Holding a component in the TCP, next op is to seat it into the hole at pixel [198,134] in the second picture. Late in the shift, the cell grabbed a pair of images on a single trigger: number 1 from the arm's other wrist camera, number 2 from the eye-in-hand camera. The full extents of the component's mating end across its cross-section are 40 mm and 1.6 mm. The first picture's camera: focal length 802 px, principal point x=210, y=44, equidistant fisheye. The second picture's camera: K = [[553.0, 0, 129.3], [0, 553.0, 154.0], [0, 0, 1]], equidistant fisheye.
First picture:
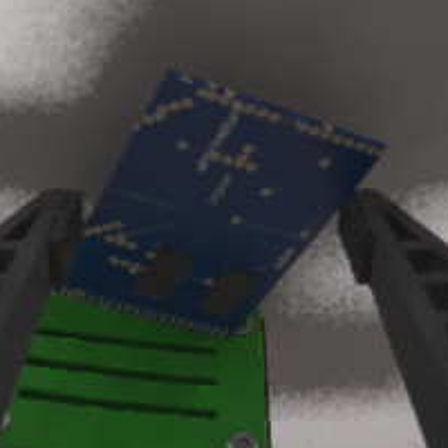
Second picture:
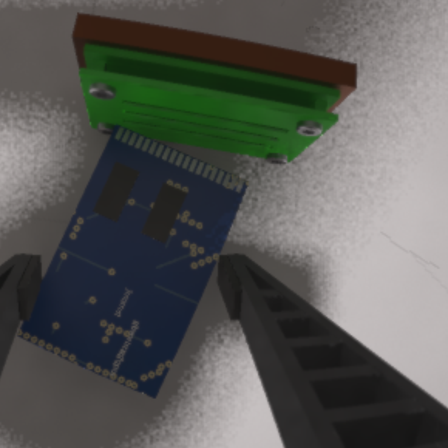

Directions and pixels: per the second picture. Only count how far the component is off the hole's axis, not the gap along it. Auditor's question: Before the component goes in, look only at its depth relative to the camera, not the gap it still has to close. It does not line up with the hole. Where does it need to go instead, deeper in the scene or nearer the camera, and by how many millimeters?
Nearer the camera, 3 mm

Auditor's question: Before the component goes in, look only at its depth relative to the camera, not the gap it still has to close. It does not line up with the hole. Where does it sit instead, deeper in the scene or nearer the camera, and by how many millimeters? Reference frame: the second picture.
Deeper in the scene, 3 mm

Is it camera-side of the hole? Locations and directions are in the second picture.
No.

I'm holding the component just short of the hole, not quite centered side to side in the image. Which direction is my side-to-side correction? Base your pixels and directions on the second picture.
Rightward.

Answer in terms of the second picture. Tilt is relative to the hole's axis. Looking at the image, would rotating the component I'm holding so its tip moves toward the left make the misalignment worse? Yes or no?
No

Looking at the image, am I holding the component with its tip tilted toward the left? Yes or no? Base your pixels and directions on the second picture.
No

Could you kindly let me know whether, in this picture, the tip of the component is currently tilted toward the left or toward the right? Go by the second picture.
The tip is tilted toward the right.
